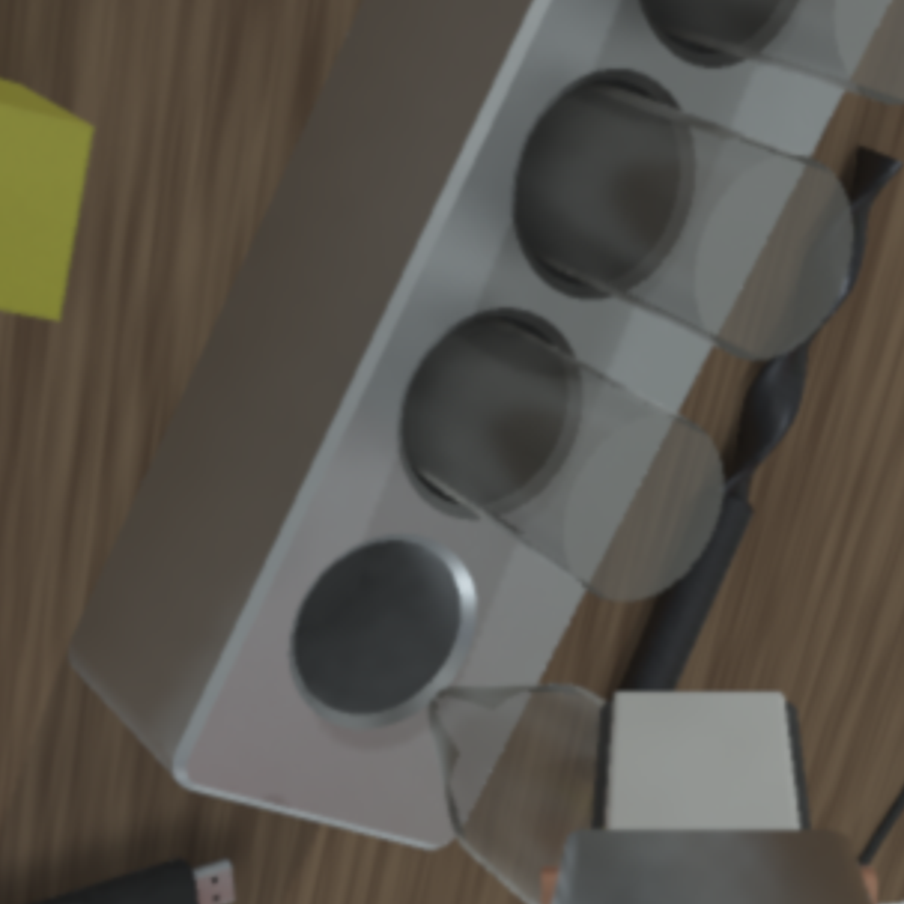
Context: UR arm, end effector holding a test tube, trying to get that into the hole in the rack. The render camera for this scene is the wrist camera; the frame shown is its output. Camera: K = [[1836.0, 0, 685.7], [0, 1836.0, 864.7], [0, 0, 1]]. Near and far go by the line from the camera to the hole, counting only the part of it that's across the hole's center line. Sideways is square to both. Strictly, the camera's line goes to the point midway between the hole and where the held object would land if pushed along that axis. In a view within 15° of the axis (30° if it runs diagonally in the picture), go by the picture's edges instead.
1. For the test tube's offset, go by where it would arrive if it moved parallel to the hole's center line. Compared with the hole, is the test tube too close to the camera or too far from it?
Too close
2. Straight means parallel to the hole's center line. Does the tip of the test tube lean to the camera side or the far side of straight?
It leans to the far side, by 3°.
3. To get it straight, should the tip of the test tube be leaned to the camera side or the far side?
Lean it 3° to the camera side.
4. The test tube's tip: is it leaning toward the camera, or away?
away
